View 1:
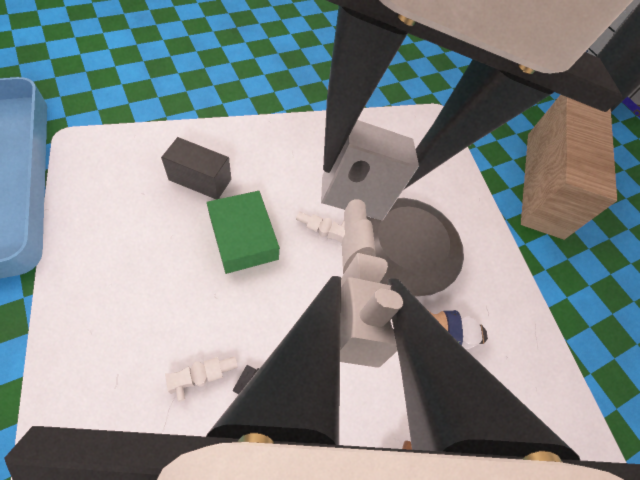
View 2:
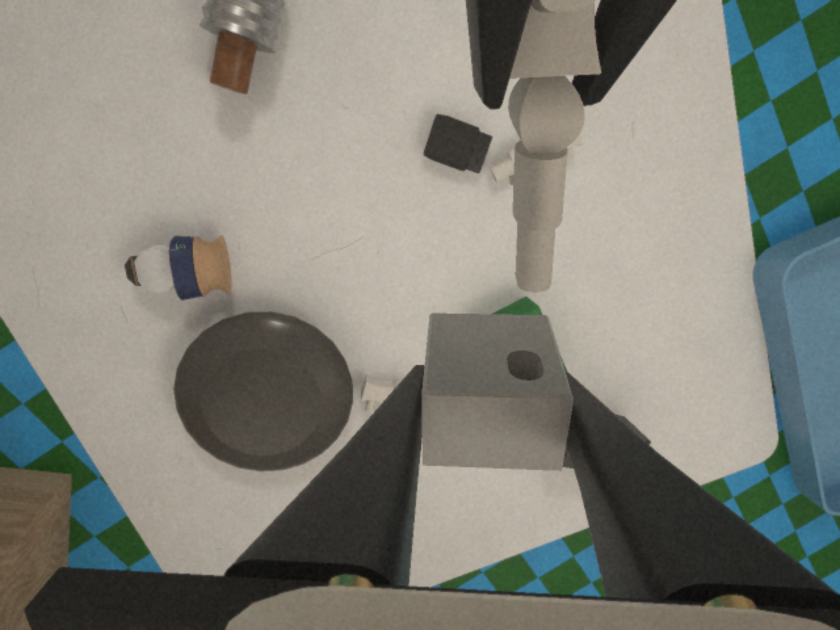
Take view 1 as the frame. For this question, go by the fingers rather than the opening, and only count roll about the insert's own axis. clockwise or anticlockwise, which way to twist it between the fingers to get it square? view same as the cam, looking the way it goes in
anticlockwise
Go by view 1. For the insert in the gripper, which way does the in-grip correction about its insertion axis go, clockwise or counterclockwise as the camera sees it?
counterclockwise
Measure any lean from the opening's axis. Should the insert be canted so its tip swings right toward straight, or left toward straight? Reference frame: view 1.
Right
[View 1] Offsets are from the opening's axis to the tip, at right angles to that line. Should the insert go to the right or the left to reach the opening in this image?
The right
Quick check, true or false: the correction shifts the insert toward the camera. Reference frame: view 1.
True
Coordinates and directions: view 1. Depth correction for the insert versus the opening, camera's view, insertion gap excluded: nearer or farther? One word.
nearer
